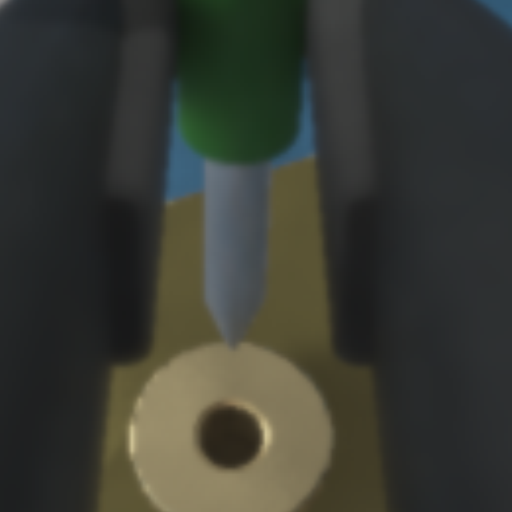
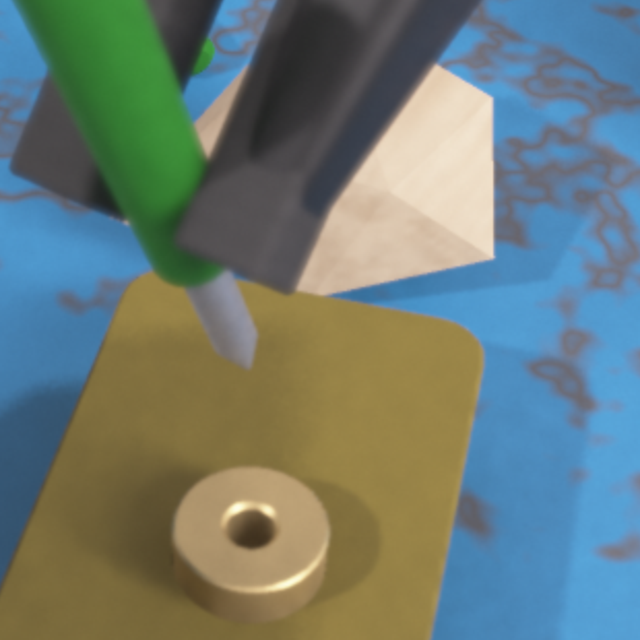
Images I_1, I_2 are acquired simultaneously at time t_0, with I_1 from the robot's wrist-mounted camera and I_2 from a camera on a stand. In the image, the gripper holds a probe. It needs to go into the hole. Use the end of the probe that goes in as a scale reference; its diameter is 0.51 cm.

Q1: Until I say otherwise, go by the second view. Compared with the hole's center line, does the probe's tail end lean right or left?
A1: left

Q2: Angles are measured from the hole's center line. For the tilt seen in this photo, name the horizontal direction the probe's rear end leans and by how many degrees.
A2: Left, 12°

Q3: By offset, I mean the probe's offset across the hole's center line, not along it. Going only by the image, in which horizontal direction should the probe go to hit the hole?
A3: Rightward

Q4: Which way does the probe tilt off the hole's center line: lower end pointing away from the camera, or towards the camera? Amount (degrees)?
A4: away, 18°

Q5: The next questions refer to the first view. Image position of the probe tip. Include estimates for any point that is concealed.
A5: (233, 346)

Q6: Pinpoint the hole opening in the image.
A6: (231, 436)

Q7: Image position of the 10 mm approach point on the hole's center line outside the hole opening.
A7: (229, 416)

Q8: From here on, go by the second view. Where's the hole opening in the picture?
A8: (251, 525)

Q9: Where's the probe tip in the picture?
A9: (247, 366)

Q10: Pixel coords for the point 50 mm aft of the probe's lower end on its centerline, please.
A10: (135, 122)

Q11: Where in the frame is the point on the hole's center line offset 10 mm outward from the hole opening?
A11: (253, 478)

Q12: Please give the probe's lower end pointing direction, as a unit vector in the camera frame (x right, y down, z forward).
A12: [0.21, 0.36, 0.91]

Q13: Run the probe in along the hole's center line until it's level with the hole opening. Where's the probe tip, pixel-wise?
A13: (239, 531)

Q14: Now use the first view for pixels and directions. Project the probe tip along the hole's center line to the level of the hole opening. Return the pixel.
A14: (238, 421)

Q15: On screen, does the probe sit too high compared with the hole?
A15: Yes

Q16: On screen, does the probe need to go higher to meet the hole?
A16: No
